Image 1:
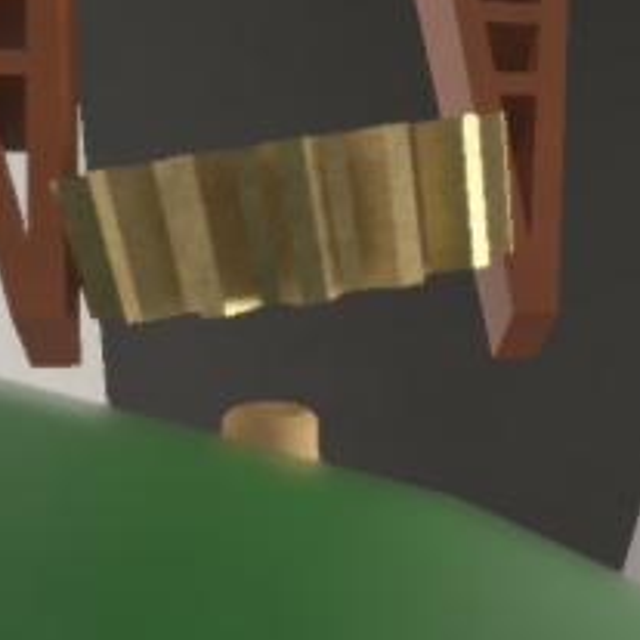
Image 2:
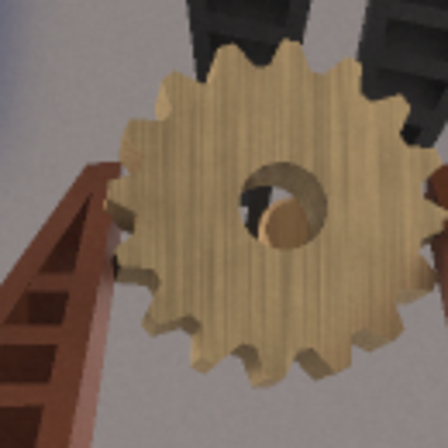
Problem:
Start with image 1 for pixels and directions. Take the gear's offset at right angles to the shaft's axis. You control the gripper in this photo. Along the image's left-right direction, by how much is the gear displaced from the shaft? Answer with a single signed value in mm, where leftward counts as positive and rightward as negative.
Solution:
-3.7 mm

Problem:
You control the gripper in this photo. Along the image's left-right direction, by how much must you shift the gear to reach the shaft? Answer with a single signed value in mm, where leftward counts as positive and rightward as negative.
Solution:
+3.7 mm

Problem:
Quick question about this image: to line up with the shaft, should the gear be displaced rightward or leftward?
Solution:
It should be displaced leftward.

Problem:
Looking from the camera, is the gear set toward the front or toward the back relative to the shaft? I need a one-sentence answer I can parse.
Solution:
It is set toward the back.

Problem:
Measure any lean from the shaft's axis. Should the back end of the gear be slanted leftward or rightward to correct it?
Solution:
It should be slanted rightward.
